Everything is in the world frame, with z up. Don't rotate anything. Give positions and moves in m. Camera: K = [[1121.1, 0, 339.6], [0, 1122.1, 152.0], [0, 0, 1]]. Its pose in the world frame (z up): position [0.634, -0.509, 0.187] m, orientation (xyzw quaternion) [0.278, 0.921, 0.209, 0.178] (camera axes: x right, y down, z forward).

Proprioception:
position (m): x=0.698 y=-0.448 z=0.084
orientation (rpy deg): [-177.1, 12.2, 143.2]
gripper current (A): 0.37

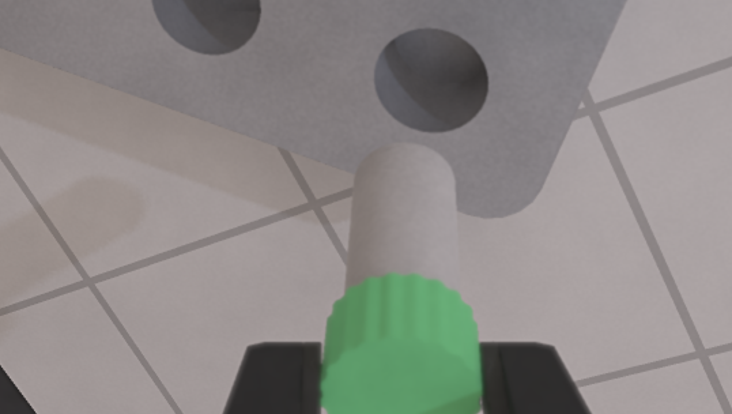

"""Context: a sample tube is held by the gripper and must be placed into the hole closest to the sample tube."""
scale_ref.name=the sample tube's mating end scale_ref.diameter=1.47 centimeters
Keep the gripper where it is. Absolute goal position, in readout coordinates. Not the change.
x=0.698 y=-0.448 z=0.084

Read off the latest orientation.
[-177.1, 12.2, 143.2]
